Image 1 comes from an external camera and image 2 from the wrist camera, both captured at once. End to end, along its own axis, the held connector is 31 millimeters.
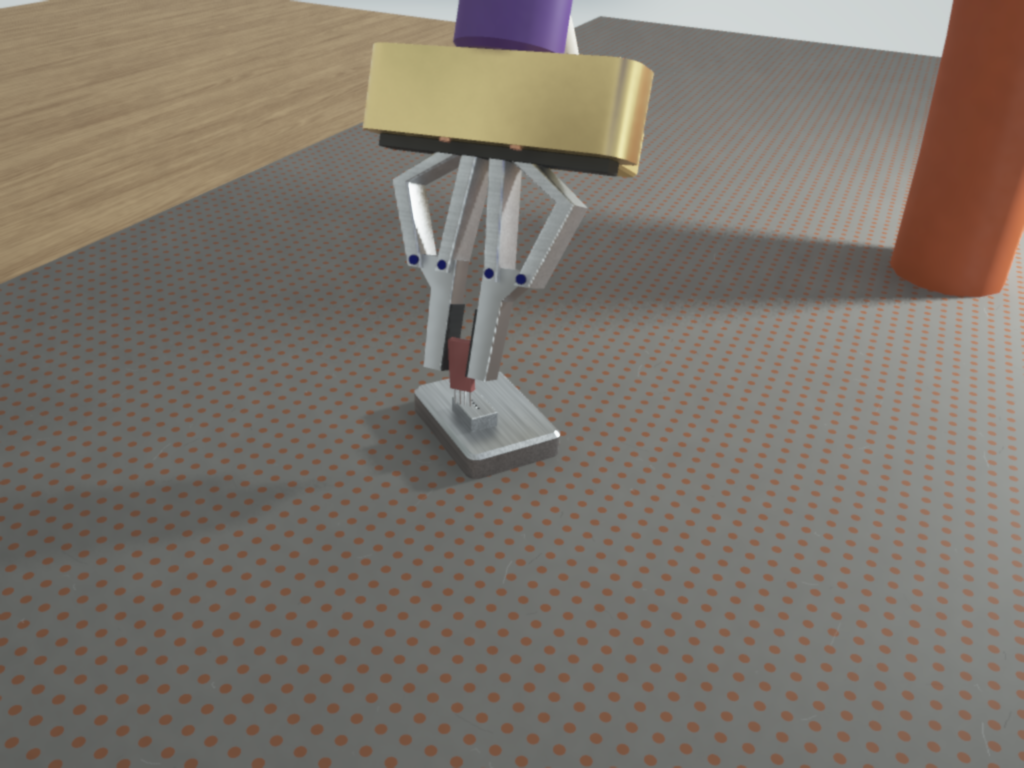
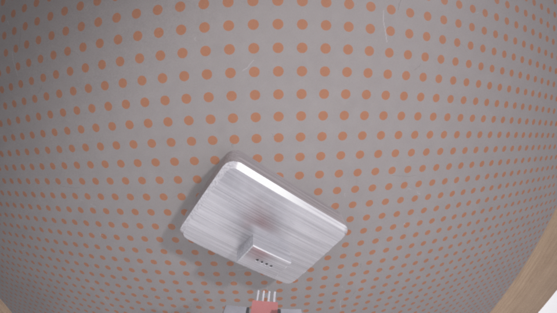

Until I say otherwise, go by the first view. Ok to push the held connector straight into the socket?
Not yet. Tilt the held connector's back end 3° right and 9° to the near side, pivoting on its leading end. Turn it 33° clockwise, as seen from its back end. Move the held connector 5.2 mm right and 11.3 mm to the far side. Then slide it straight in.
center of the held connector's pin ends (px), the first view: (463, 404)
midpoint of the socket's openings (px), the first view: (474, 404)
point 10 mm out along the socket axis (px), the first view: (474, 386)
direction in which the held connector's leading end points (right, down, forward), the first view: [0.02, 0.92, 0.39]
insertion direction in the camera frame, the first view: [-0.04, 0.85, 0.53]
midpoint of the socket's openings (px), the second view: (264, 263)
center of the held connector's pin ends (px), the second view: (266, 291)
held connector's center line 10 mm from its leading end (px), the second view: (264, 307)
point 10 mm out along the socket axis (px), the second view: (265, 280)
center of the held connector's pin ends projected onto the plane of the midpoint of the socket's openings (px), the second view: (265, 280)
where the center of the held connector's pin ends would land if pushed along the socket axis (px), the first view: (463, 417)
